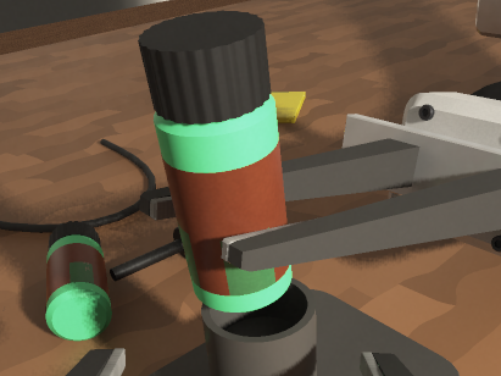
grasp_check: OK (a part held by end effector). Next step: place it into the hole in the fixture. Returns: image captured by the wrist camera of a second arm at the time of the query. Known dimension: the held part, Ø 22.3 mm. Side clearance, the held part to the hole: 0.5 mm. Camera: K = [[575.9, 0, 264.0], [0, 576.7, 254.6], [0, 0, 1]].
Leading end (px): (243, 284)
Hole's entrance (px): (258, 304)
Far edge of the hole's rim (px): (255, 277)
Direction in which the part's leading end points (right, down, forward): [0.10, 0.78, 0.61]
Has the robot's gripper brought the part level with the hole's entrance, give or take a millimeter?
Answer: No
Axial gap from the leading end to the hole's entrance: 7.9 mm
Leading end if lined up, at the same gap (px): (256, 277)
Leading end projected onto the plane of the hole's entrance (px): (246, 312)
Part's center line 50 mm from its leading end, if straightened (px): (221, 57)
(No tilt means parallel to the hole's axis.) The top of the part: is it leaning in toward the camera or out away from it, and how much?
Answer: In toward the camera, 6 degrees
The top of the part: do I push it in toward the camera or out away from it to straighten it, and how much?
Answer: Out away from the camera, 6 degrees
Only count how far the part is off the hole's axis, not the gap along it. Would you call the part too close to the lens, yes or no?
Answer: Yes
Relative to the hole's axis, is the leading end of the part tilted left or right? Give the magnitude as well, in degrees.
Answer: Right, 3°
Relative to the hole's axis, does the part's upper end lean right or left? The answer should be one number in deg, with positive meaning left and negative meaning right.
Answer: +3
